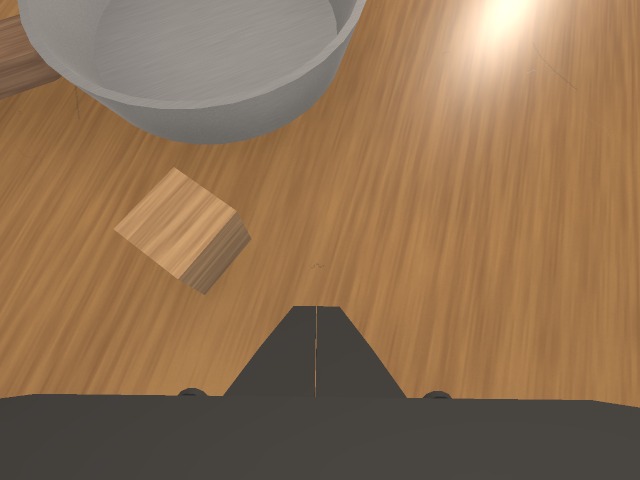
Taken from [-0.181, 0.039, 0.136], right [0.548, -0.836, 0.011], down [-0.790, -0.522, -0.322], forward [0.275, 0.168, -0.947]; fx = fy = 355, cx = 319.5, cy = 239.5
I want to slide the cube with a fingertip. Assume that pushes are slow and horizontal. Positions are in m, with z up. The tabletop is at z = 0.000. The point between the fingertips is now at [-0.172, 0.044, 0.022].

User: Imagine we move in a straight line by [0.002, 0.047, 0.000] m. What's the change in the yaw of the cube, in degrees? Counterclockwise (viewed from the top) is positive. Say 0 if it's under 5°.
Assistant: 0

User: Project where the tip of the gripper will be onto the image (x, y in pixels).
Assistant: [203, 241]

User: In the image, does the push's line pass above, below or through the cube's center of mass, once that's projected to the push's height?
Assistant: Through it
